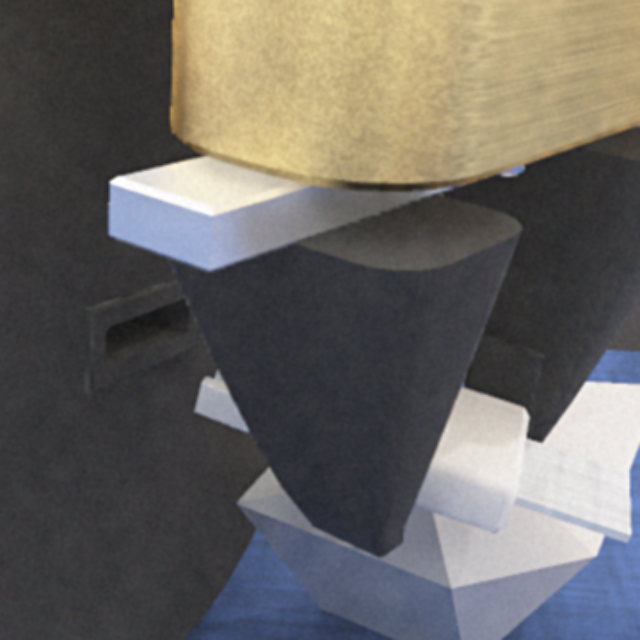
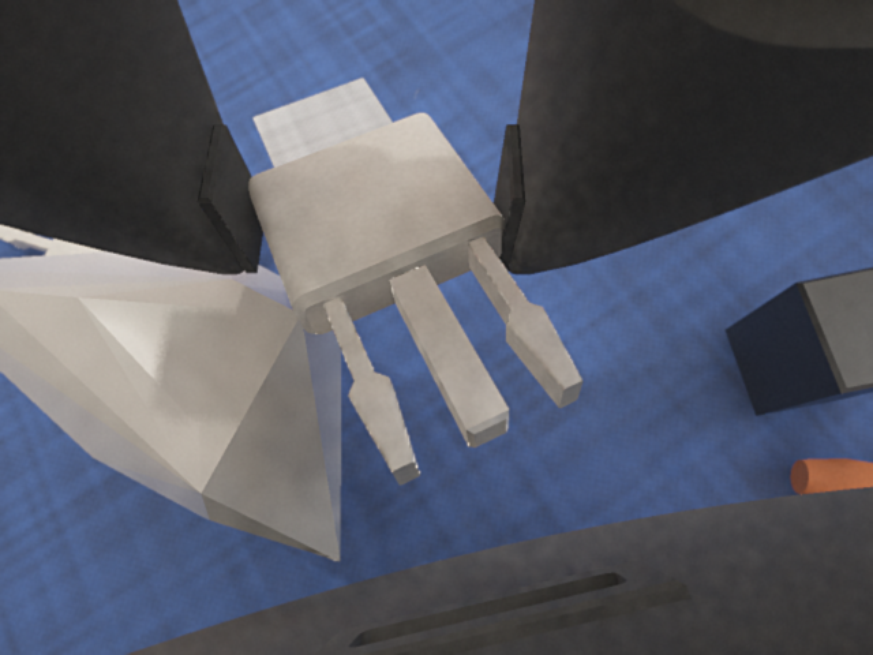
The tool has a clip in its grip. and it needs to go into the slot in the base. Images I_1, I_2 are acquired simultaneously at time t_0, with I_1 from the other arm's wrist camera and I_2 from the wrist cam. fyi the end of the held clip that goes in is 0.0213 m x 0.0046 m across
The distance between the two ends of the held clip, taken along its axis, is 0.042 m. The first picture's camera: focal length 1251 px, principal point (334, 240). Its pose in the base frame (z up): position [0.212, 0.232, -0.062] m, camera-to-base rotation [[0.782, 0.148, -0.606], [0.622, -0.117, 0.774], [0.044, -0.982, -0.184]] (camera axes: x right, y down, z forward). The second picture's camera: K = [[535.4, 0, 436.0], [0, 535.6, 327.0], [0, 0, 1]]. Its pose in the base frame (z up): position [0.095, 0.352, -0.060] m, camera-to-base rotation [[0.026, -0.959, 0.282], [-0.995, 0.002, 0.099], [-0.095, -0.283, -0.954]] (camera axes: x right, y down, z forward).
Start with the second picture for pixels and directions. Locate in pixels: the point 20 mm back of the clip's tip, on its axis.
(407, 280)

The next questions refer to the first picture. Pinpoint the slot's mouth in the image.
(150, 329)

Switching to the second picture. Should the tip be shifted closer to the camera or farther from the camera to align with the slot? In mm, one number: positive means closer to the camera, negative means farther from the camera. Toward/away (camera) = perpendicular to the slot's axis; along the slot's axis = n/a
2.7

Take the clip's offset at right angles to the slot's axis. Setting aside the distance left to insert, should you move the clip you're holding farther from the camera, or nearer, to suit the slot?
Nearer

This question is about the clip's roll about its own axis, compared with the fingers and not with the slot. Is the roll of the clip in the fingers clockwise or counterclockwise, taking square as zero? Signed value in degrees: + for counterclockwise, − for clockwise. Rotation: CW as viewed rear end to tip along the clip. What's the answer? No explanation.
-6

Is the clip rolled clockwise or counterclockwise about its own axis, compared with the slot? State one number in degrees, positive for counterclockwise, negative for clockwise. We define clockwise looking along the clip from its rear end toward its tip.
5

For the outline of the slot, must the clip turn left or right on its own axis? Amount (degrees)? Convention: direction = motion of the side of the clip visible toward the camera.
5 degrees left

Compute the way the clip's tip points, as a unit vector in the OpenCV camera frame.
[0.41, 0.76, -0.51]

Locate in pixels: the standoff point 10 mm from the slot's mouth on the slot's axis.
(457, 482)

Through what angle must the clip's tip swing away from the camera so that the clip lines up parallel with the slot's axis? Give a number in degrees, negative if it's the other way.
14

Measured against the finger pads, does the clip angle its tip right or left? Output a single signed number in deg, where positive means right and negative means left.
24

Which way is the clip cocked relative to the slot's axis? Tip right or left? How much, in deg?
13 degrees right

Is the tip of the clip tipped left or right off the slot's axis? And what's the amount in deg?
13 degrees right

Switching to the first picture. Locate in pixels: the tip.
(219, 369)

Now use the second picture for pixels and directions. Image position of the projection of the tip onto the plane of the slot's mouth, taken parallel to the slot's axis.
(531, 590)

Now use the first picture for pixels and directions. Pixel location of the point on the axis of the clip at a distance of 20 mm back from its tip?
(359, 416)

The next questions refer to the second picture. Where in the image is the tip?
(490, 433)

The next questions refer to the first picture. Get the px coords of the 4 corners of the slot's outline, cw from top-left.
(106, 327), (190, 296), (189, 331), (105, 367)

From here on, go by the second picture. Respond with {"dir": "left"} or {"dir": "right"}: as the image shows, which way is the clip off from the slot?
{"dir": "right"}

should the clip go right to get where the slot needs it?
no

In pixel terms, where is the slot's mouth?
(486, 608)

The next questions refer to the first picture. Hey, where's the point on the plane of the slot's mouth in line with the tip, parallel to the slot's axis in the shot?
(134, 354)

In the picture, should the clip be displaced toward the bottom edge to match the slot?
No
